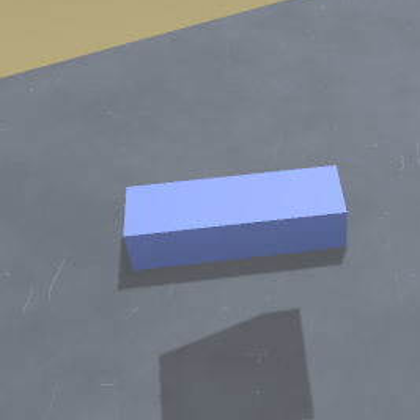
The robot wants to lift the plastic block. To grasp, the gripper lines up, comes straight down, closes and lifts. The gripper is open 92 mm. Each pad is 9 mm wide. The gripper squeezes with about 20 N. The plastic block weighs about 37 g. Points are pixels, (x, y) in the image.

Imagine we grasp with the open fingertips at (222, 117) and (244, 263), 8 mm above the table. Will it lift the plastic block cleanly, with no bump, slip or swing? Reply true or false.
true
